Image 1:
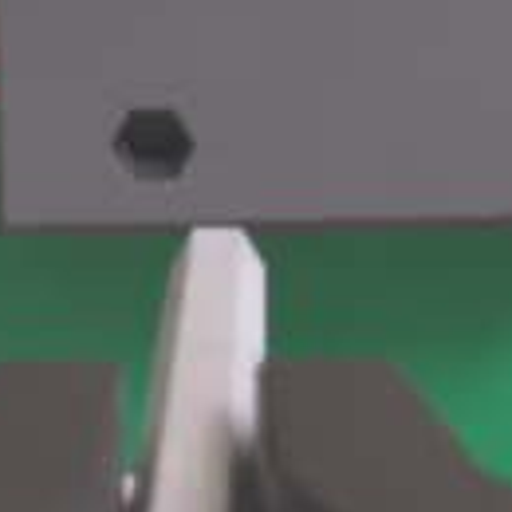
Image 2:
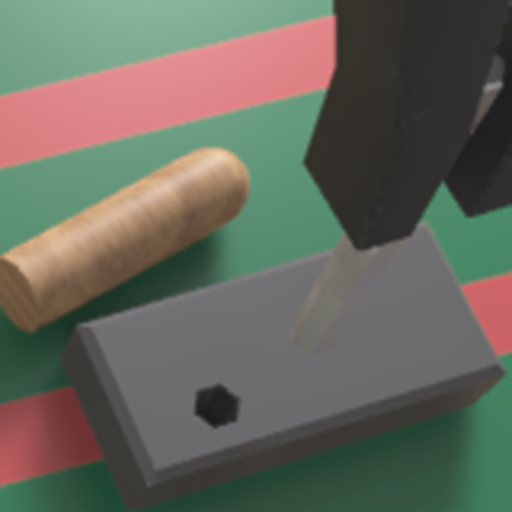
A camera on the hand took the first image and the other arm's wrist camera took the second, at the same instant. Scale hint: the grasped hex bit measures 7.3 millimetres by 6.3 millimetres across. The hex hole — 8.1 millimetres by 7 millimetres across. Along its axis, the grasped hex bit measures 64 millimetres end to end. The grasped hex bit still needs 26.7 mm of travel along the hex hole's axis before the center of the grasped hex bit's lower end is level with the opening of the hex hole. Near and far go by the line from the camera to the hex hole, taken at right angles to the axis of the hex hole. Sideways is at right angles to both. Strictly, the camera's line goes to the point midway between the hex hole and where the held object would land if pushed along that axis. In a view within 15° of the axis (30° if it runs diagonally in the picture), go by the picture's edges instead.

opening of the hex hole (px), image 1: [151, 147]
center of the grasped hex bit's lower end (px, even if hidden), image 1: [217, 264]
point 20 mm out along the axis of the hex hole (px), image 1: [150, 209]
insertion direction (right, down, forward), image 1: [-0.02, -0.22, 0.98]
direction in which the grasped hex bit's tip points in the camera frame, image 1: [0.04, -0.17, 0.98]
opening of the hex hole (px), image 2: [217, 406]
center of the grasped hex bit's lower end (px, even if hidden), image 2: [312, 335]
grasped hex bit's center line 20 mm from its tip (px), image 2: [355, 265]
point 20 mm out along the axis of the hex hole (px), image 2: [258, 351]
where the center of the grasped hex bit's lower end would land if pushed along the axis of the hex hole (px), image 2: [253, 411]
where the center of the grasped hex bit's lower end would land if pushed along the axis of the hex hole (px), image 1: [208, 173]
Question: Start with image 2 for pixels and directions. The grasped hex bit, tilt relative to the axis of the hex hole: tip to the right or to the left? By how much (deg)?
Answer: right, 4°
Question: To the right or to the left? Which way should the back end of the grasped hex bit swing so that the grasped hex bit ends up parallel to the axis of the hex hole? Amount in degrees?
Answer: right, 4°
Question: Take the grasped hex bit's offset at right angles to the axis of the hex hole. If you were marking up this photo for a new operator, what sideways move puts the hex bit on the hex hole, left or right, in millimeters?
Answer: Left, 5.1 mm
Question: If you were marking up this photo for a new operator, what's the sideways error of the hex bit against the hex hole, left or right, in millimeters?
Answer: Right, 5.1 mm
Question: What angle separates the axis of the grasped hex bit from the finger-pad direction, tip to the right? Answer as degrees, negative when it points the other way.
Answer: +3
